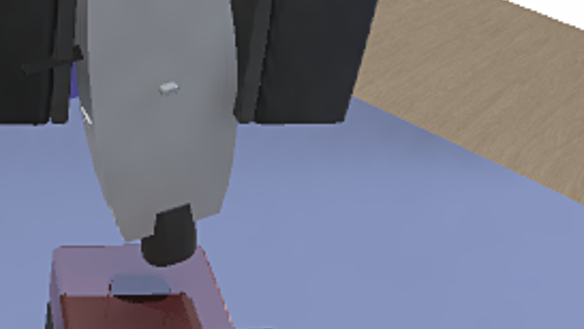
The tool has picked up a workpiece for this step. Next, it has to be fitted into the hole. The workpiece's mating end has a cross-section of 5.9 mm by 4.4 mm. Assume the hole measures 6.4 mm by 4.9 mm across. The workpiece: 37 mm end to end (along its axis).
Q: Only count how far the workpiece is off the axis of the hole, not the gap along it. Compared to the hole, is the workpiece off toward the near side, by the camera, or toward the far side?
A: Toward the far side, 3.9 mm.

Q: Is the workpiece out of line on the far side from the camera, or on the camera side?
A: On the far side from the camera, 3.9 mm.

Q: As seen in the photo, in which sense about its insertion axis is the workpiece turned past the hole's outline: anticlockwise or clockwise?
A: anticlockwise

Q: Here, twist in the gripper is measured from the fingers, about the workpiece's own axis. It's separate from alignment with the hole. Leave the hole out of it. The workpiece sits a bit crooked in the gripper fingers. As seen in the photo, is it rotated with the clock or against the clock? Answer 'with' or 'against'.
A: against

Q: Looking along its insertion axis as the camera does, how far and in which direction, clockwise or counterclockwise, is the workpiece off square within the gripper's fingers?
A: It's 10.4° counterclockwise off square in the fingers.

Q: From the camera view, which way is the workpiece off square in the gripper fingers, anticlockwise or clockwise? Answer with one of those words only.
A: anticlockwise

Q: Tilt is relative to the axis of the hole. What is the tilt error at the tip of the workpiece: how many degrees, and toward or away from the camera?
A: 10.9° away from the camera

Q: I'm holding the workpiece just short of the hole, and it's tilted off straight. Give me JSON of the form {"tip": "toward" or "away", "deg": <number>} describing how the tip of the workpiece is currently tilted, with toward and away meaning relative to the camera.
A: {"tip": "away", "deg": 10.9}

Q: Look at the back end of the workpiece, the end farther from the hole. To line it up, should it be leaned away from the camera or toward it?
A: Away

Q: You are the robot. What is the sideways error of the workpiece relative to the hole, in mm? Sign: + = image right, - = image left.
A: +2.3 mm

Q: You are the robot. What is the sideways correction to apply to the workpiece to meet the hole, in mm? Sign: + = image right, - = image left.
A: -2.3 mm

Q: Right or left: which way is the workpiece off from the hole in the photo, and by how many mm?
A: Right, 2.3 mm

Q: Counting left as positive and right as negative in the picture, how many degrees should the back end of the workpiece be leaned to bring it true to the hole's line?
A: -9.4°

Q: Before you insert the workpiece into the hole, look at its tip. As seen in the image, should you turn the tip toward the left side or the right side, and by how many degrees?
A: The left side, 9.4 degrees
